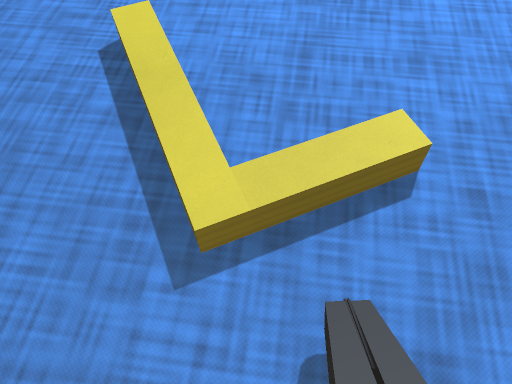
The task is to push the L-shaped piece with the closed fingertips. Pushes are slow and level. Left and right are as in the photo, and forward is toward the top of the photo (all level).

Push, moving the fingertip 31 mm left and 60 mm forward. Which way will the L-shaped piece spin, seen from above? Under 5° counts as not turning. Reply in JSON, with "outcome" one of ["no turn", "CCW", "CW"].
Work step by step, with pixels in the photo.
The push goes from (345, 311) to (237, 144).
In the photo, it goes mostly up.
The center of mass is at (221, 125). Projected to the push's height, it's at (220, 120).
The push's line passes through the center of mass.
Pushing up, through the center of mass, slides it with almost no turn.
Answer: {"outcome": "no turn"}

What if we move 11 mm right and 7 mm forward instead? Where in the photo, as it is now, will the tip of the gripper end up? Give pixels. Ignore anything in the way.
(380, 286)

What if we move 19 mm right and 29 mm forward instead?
(396, 217)

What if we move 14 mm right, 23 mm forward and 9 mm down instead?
(376, 248)

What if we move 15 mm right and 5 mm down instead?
(396, 317)

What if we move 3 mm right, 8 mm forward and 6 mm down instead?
(348, 292)
